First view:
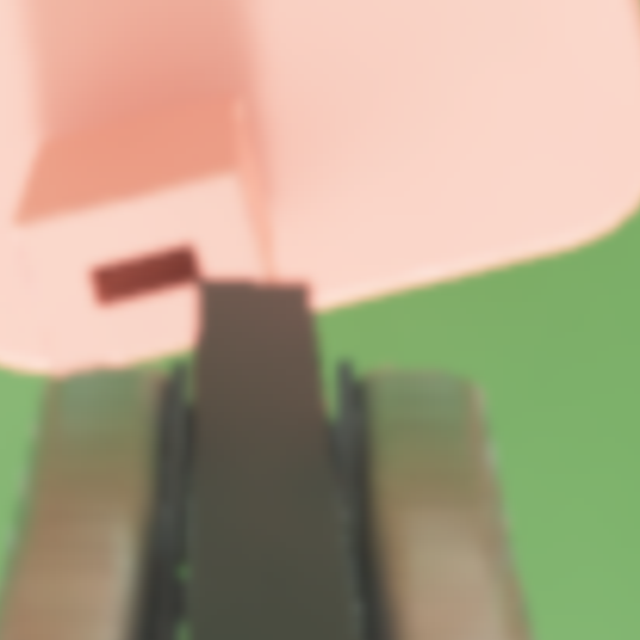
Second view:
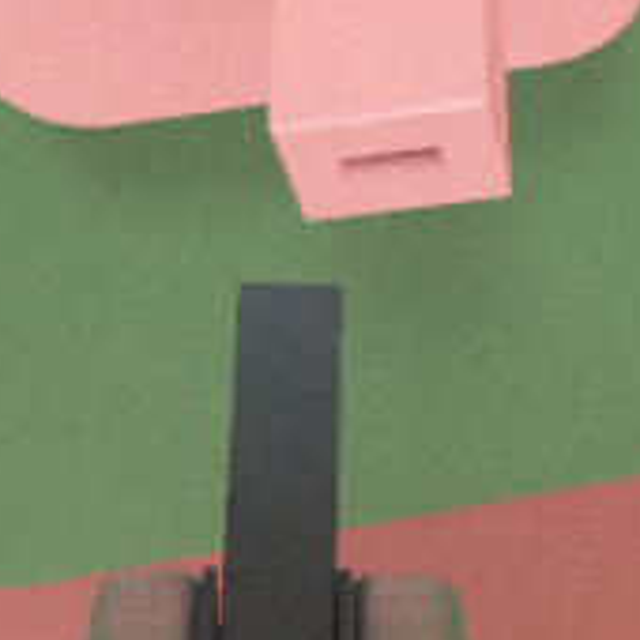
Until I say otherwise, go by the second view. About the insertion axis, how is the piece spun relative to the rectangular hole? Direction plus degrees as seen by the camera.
CW 15°

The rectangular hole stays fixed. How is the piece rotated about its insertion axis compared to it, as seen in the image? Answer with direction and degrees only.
clockwise 15 degrees

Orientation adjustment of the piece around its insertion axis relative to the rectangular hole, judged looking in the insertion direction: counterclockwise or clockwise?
counterclockwise

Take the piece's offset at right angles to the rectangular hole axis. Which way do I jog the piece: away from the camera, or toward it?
toward

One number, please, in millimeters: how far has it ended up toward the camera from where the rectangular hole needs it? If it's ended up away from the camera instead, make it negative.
-1.4 mm

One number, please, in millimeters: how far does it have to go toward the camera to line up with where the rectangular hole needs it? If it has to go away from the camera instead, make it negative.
+1.4 mm

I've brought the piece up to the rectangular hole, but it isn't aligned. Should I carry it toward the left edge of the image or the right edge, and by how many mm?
The right edge, 7.0 mm
